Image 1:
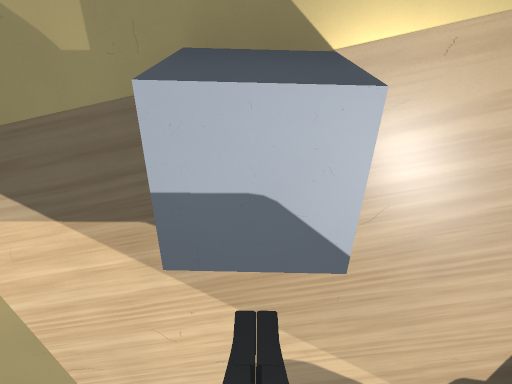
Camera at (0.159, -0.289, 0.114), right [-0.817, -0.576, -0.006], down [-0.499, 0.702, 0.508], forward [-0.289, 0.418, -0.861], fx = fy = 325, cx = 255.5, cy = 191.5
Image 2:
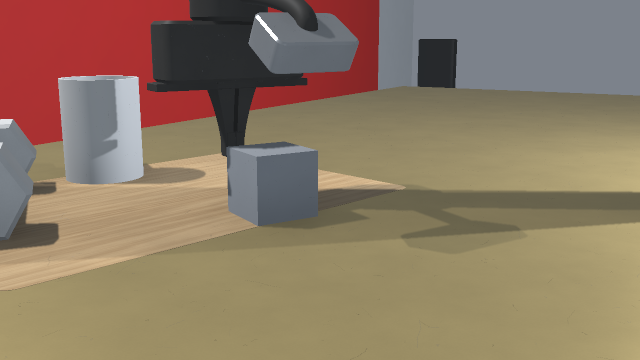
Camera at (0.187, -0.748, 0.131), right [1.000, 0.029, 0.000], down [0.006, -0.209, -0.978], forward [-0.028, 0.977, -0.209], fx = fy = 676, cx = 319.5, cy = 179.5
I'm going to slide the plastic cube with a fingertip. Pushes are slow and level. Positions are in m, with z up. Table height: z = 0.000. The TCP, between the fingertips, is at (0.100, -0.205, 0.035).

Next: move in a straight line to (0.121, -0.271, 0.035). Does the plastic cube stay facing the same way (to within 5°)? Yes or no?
No

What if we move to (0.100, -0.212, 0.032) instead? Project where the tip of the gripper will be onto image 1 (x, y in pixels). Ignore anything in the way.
(267, 305)

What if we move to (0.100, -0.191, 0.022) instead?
(237, 313)

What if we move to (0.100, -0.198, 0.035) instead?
(244, 333)
